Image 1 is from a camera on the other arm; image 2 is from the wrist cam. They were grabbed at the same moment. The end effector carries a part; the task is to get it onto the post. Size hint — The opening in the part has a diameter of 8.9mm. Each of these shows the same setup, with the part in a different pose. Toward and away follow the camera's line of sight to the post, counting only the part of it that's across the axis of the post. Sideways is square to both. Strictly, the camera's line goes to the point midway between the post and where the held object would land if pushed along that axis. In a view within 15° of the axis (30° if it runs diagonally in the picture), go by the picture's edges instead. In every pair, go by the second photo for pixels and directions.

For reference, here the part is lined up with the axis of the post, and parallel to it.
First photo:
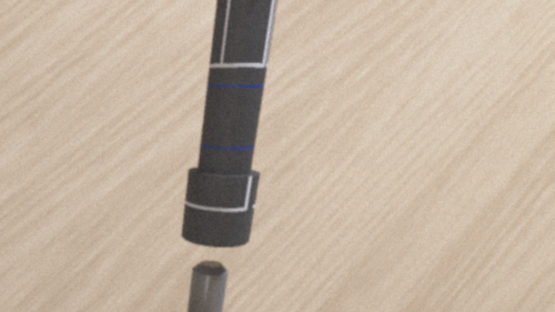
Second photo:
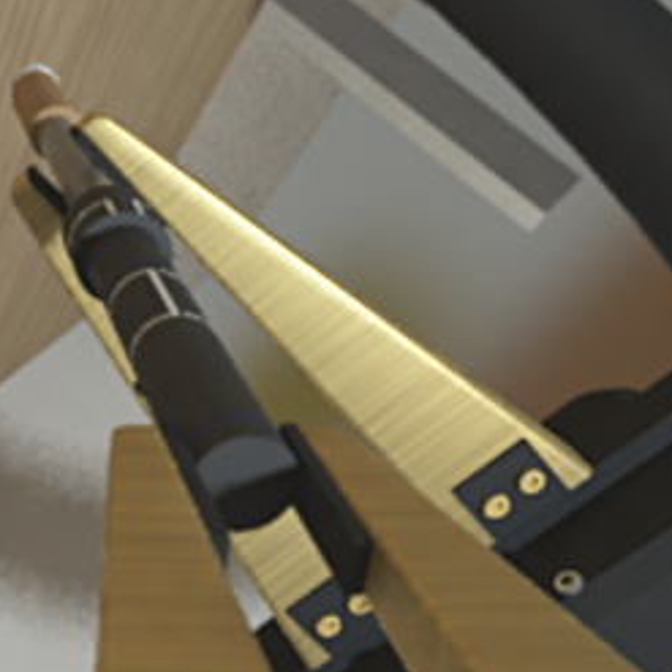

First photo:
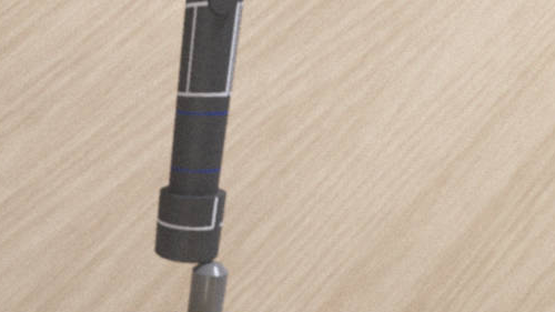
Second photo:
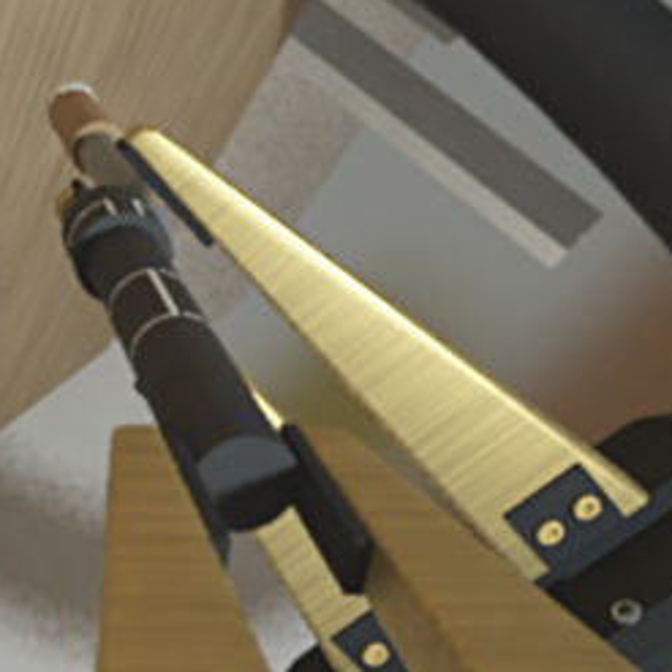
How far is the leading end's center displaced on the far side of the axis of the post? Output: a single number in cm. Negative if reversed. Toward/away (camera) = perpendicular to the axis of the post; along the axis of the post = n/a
-0.43

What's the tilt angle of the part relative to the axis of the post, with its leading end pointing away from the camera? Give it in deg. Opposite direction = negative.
-2
